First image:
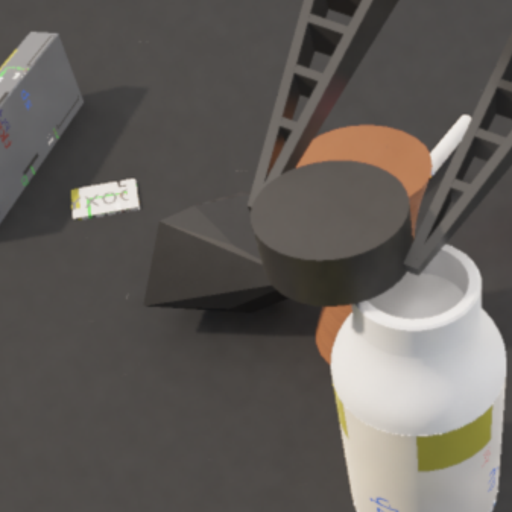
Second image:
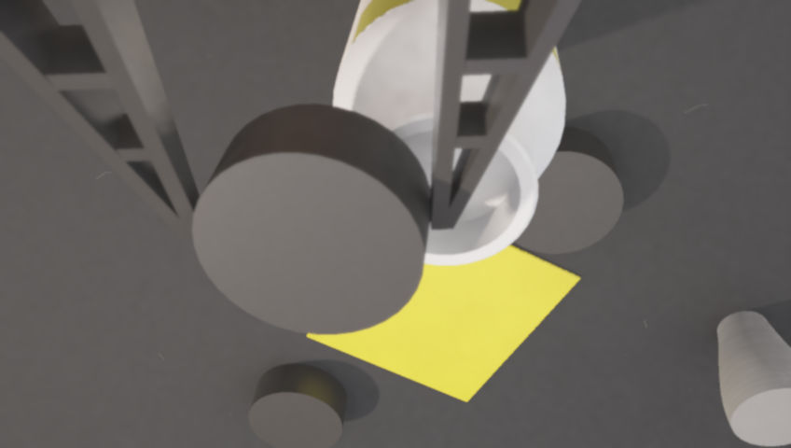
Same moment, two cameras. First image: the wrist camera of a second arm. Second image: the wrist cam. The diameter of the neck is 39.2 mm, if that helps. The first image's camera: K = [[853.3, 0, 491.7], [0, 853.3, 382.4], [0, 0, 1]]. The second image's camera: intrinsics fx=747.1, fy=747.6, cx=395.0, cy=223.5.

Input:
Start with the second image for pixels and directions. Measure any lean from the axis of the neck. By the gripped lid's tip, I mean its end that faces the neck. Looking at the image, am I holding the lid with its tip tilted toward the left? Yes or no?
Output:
No
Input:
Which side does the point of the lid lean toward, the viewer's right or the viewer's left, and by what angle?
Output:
The viewer's right, 2°
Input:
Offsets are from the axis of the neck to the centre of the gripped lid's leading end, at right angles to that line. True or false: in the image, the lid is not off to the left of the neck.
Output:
False
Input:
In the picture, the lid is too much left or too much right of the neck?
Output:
Too much left
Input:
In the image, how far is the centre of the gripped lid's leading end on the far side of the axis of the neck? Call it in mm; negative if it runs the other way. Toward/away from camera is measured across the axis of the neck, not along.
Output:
4
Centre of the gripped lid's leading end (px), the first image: [339, 254]
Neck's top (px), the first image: [415, 280]
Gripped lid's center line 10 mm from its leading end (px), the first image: [334, 228]
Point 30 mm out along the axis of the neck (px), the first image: [411, 199]
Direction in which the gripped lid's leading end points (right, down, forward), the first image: [0.00, 0.64, 0.77]
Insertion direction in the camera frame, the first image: [-0.03, 0.64, 0.76]
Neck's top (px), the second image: [443, 196]
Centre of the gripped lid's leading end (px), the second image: [325, 198]
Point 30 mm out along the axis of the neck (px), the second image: [438, 293]
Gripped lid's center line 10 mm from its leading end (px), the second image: [315, 227]
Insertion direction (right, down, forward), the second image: [0.08, -0.60, 0.79]
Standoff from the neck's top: 2 mm
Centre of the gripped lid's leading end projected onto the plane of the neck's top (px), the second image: [326, 193]
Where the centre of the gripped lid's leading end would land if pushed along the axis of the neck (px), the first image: [340, 259]
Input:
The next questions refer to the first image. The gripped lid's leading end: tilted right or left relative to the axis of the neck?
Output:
Right
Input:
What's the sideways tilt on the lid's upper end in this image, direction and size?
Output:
Left, 2°
